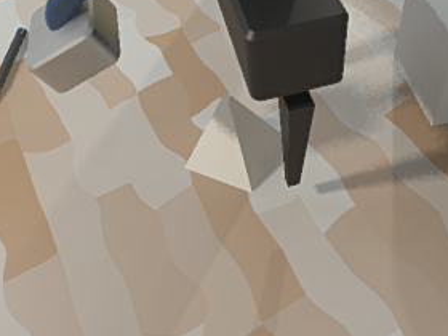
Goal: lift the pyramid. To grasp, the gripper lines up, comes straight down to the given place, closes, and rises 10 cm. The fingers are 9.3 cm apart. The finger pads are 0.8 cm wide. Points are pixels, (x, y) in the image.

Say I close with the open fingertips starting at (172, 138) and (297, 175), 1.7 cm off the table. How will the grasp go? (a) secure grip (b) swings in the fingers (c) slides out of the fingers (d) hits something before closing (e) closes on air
a
